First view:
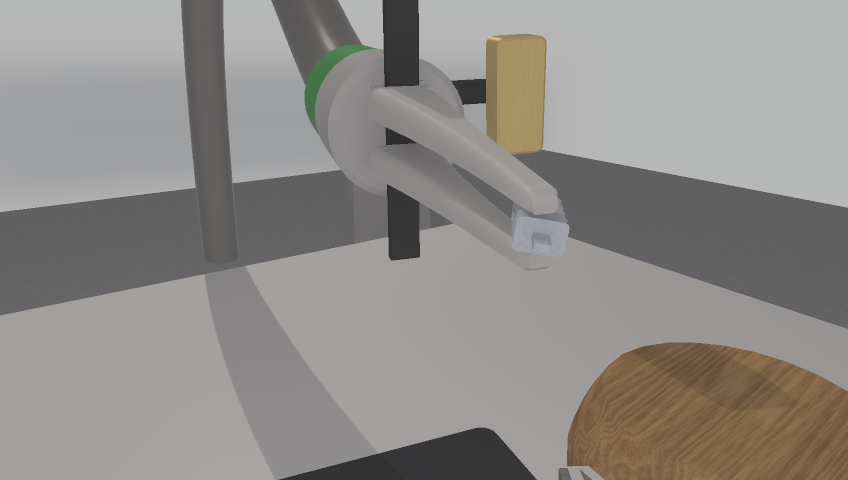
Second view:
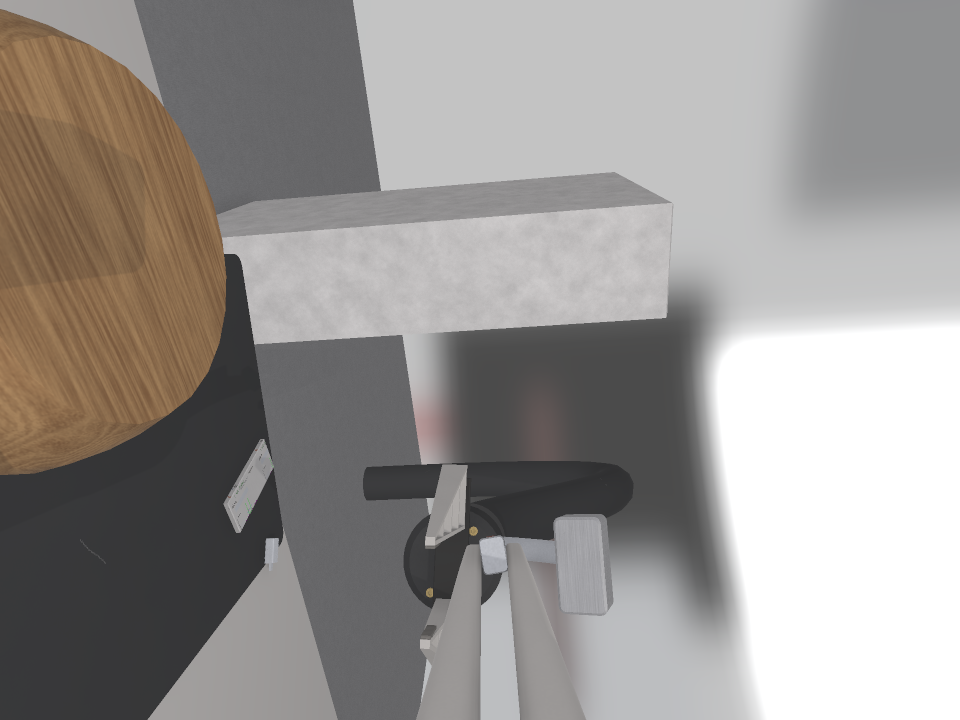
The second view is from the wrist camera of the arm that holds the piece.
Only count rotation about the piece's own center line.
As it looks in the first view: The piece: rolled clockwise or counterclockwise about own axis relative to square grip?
Clockwise
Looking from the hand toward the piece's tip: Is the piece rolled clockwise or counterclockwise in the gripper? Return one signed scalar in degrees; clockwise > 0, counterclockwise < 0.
-7
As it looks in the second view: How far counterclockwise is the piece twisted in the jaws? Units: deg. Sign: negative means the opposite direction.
7
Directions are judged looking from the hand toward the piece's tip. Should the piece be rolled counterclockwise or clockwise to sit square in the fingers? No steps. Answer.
Clockwise
